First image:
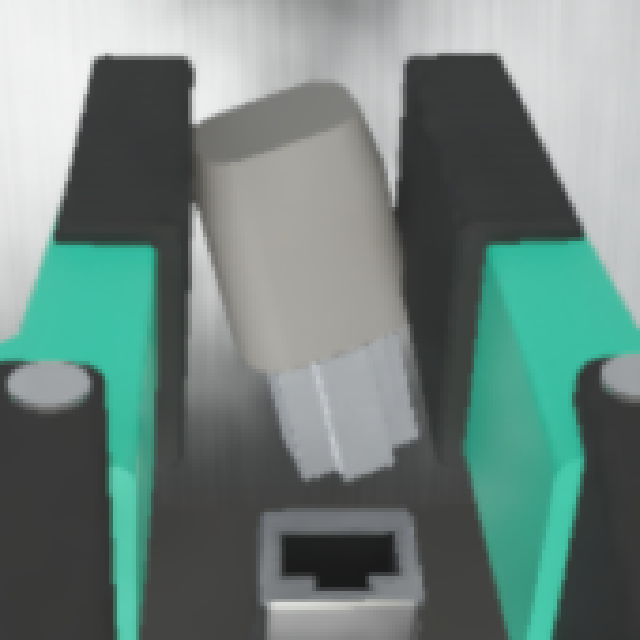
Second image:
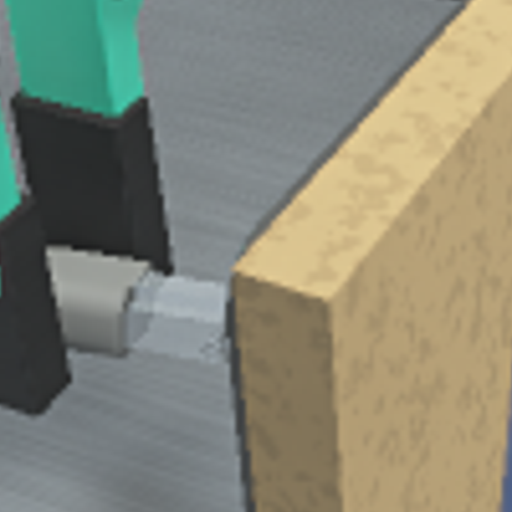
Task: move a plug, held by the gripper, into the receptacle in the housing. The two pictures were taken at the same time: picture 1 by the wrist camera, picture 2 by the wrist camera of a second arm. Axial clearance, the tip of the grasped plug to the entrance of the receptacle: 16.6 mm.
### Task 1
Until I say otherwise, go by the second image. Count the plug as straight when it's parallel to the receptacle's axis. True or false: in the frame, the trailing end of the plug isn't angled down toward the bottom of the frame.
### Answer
False

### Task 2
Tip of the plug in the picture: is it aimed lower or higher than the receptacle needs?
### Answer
higher

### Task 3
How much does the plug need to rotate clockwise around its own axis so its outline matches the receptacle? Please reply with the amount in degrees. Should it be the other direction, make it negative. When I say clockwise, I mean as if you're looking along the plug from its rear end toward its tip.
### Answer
+15

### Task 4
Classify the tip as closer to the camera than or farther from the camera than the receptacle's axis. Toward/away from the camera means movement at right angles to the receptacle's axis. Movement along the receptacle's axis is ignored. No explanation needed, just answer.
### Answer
closer

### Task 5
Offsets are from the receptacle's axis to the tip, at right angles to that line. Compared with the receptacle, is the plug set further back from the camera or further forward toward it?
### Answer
Further forward

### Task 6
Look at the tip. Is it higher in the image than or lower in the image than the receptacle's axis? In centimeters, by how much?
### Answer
0.1 cm higher

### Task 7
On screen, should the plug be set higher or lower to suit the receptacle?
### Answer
lower

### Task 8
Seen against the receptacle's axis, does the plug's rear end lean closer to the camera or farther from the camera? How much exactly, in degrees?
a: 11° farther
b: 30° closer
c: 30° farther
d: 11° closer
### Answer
d
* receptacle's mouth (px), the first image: x=339, y=554
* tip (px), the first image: x=351, y=442
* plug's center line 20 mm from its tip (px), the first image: x=312, y=280
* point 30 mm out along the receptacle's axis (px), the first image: x=359, y=319
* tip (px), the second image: x=230, y=326
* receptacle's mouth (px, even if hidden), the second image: x=327, y=367
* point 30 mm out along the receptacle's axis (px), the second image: x=159, y=311
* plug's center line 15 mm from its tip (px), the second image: x=138, y=310
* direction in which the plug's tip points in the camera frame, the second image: [0.97, 0.12, -0.22]
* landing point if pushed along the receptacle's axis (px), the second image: x=326, y=358
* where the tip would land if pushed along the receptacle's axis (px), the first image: x=340, y=566

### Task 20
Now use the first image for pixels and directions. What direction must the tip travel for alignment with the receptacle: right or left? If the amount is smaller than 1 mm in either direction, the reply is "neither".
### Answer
neither

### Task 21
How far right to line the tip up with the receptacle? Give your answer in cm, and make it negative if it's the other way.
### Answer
0.0
